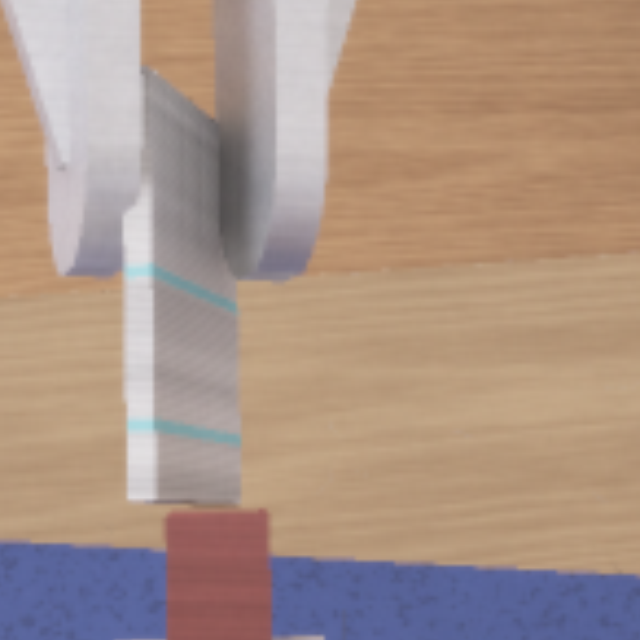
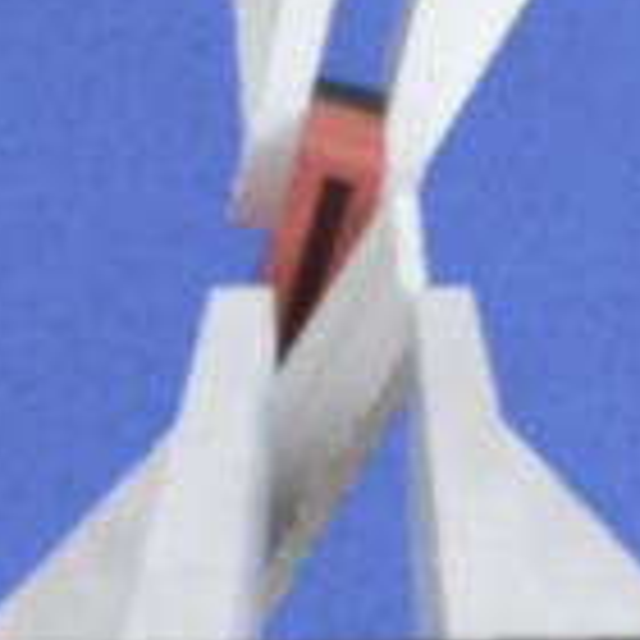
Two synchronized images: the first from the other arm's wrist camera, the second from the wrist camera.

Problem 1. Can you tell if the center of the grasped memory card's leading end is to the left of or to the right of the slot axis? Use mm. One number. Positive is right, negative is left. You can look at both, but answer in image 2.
2

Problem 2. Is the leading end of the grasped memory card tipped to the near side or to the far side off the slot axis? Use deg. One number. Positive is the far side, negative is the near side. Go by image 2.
0

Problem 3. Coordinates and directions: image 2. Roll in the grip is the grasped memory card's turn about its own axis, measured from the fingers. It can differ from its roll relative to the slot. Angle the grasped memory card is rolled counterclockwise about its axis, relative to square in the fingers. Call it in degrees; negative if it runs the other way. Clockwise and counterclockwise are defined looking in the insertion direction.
-30

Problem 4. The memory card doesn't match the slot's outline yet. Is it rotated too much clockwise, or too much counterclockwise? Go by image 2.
It's rotated too much clockwise.

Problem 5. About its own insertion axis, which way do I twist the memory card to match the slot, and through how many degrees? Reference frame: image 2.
Counterclockwise, through 16 degrees.
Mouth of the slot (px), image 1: (217, 513)
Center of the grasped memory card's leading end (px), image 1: (189, 504)
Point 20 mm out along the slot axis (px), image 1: (214, 263)
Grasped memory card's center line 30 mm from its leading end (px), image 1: (182, 127)
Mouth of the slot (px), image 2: (301, 315)
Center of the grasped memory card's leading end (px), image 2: (331, 308)
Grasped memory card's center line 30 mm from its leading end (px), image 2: (329, 478)
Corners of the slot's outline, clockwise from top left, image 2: (322, 177), (354, 185), (282, 448), (250, 442)
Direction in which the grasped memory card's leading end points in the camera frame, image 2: [-0.10, -0.26, 0.96]
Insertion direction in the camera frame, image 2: [-0.09, -0.26, 0.96]
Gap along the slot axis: 1 mm
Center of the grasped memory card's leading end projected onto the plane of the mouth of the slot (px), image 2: (331, 305)
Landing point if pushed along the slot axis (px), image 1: (189, 514)

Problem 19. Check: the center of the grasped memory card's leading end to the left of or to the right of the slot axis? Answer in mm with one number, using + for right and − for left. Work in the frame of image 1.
-2

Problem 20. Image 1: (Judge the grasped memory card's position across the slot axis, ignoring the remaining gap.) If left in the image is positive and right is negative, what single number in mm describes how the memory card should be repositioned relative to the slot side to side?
-2 mm
